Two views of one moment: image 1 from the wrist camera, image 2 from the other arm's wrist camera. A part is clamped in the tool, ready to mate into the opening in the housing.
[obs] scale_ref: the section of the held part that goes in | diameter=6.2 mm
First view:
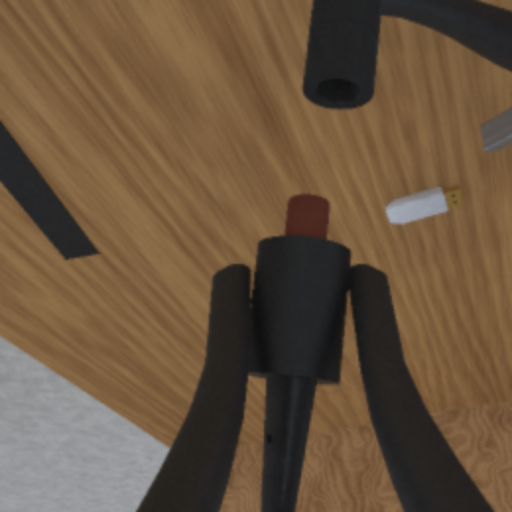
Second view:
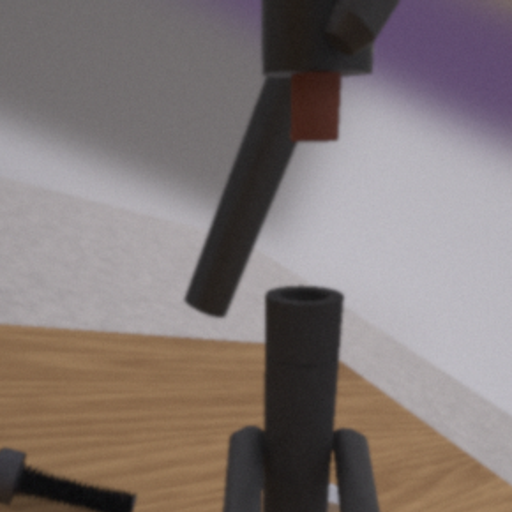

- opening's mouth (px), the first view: (337, 91)
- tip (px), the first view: (309, 201)
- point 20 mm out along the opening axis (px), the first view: (325, 212)
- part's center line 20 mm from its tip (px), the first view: (295, 335)
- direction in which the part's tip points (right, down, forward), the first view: [0.11, -0.98, 0.18]
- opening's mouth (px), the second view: (304, 294)
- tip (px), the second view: (314, 141)
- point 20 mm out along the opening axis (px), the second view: (311, 134)
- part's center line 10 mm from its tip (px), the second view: (317, 48)
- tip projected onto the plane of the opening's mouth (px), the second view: (307, 289)
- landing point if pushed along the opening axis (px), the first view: (322, 83)
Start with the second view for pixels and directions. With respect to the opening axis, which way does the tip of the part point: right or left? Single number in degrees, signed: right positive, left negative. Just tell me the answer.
1
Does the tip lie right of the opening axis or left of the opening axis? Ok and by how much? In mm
0.4 mm right
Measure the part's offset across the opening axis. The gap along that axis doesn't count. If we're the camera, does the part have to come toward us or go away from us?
toward us
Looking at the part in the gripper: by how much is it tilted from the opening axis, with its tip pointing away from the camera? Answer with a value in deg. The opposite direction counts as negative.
1
